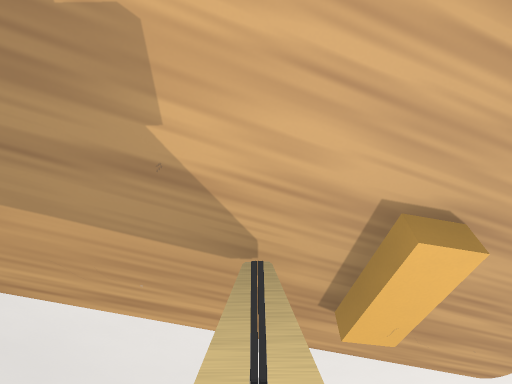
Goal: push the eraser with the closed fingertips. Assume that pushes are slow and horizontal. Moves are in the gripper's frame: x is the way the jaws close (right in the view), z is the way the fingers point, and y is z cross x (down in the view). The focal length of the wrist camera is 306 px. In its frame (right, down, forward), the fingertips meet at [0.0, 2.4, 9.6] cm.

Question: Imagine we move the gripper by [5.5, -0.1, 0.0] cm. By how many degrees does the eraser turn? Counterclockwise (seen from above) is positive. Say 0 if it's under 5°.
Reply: -40

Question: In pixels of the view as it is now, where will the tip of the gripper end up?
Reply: [433, 265]

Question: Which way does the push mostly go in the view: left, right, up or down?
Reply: right

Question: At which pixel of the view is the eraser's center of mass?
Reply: [397, 288]

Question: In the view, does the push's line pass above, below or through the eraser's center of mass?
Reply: Above it
